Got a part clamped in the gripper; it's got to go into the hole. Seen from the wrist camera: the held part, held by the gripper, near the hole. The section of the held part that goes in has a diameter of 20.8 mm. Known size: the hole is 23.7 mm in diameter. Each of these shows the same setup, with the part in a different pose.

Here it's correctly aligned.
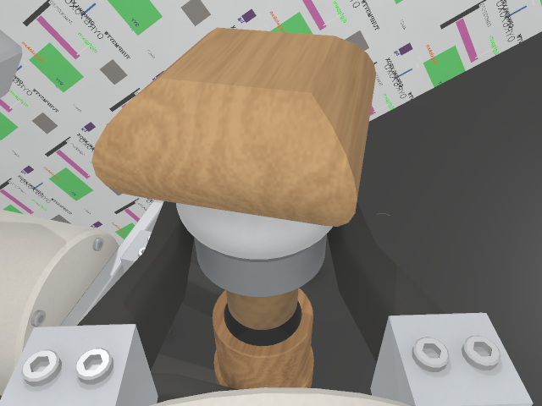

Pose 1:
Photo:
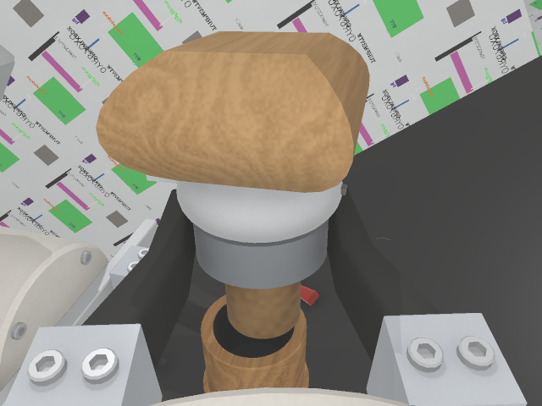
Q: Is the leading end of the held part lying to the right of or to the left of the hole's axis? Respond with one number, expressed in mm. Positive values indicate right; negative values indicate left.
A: +3
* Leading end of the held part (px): (263, 313)
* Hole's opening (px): (253, 323)

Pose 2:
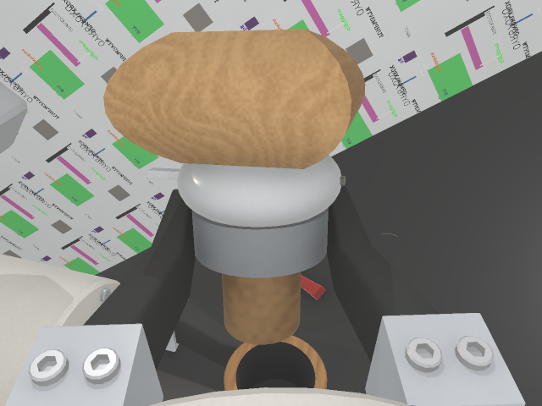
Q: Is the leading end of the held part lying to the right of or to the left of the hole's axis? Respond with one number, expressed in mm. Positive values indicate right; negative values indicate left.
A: -4
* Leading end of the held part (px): (262, 322)
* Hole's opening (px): (275, 375)

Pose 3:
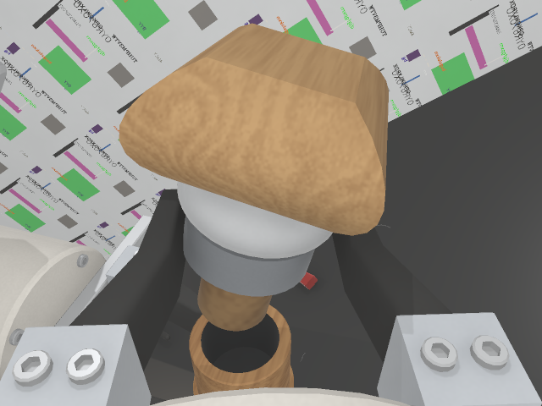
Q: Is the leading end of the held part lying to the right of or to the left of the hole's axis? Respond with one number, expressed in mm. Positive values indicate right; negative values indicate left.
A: -1
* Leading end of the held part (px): (232, 303)
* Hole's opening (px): (240, 337)

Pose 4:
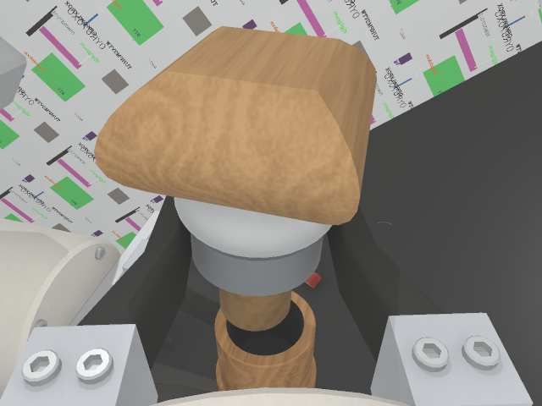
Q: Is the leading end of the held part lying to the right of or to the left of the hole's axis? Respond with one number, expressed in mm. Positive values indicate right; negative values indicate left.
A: -3
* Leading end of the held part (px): (255, 303)
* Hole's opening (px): (265, 321)

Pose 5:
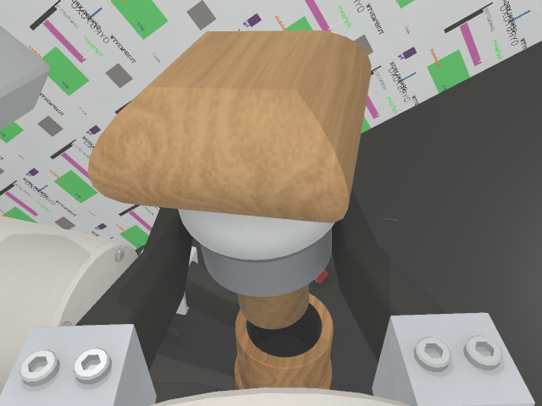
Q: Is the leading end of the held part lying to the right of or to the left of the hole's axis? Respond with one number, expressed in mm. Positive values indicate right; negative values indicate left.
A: -3
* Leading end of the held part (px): (274, 301)
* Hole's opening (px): (284, 323)

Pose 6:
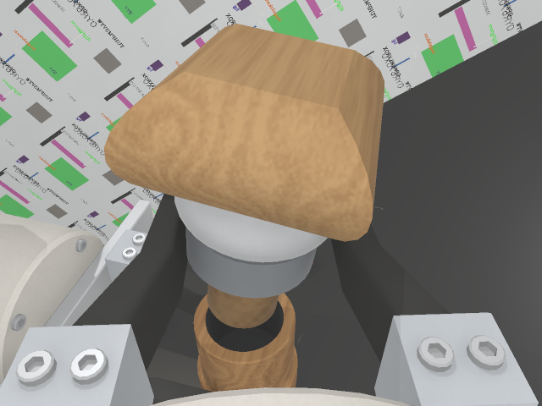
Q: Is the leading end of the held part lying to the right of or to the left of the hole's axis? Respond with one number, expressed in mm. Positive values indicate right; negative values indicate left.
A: 0
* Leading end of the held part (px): (242, 300)
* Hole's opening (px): (244, 316)

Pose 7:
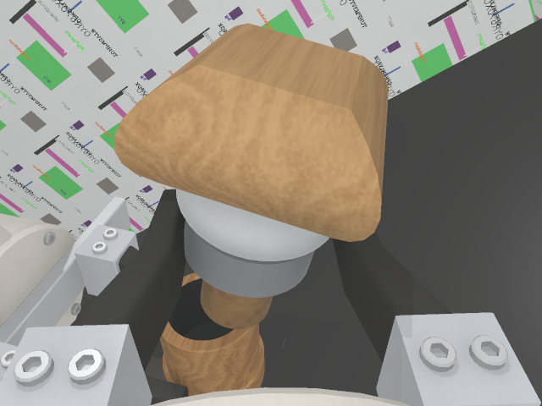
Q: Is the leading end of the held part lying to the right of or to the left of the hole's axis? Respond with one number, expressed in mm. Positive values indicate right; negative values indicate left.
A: +8
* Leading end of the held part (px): (234, 300)
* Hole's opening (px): (207, 306)
